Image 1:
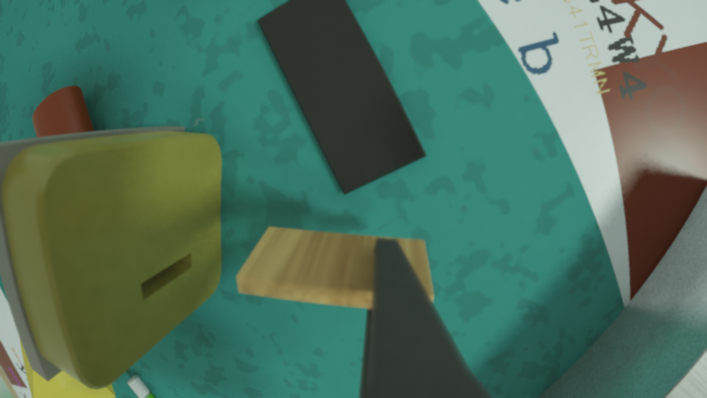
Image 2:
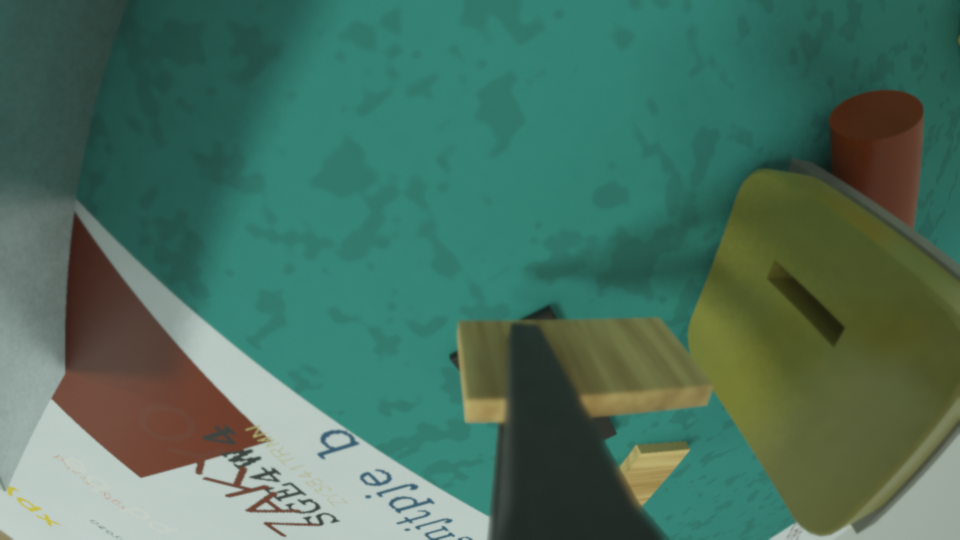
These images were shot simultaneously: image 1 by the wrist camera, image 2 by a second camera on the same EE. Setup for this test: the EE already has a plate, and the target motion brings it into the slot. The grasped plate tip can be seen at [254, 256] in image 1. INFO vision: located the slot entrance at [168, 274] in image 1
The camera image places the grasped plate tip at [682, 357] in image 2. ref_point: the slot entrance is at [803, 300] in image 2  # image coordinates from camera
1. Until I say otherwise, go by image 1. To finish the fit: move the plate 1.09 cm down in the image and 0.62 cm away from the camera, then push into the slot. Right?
No. Swing the plate's rear end 4.4° down in the image and 3.2° toward the camera, pivoting on its tip. Turn it 9.5° clockwise, as seen from its rear end. Then make that move, and guide it straight in.
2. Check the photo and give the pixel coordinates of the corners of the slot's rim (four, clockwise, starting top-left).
[140, 283], [191, 252], [192, 267], [143, 300]
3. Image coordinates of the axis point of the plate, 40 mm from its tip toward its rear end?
[410, 271]
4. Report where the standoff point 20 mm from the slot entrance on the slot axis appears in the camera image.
[224, 290]
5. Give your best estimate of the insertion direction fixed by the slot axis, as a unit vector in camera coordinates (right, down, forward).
[-0.98, -0.13, 0.14]
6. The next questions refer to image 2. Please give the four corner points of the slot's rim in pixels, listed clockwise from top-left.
[774, 259], [845, 327], [833, 347], [766, 278]
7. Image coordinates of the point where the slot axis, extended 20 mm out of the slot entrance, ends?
[740, 305]
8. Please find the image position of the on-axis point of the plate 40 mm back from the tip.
[484, 366]
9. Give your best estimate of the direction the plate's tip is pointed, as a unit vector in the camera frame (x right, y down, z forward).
[0.99, 0.01, 0.10]
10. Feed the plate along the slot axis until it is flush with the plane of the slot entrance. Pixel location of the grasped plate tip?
[781, 345]
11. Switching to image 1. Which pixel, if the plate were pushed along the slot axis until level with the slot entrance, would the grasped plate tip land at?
[165, 236]
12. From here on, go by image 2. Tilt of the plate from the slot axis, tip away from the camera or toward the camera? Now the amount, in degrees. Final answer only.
toward, 5.2°
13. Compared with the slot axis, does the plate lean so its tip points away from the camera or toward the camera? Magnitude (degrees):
toward, 5.2°
